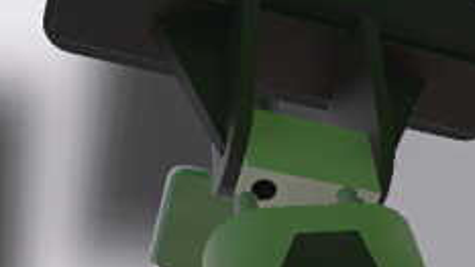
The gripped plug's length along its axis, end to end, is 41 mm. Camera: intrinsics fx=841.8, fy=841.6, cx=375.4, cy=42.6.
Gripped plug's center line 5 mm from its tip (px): (299, 213)
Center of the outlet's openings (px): (308, 198)

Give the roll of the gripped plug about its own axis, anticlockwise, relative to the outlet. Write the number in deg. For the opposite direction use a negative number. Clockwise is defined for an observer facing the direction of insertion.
13

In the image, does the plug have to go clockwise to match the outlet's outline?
Yes.
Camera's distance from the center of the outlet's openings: 17.7 cm

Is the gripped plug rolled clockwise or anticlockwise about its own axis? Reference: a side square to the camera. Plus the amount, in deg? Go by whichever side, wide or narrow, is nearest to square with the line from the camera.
12 degrees clockwise
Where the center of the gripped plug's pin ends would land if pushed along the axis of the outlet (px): (293, 161)

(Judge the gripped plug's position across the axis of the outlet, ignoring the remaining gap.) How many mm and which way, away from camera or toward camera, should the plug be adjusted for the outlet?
9.4 mm away from the camera.

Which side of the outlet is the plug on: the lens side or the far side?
the lens side
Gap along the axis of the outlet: 11.7 mm

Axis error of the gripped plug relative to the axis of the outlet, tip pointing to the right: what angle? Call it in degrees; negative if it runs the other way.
-4
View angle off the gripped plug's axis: 39 degrees
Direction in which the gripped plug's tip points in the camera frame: [-0.20, -0.47, 0.86]

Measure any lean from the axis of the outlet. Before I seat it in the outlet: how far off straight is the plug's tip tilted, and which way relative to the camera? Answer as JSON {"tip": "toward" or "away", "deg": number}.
{"tip": "toward", "deg": 3}

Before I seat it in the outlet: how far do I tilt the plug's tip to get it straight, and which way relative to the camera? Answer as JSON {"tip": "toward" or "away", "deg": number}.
{"tip": "away", "deg": 3}
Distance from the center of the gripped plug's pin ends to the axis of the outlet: 9.7 mm
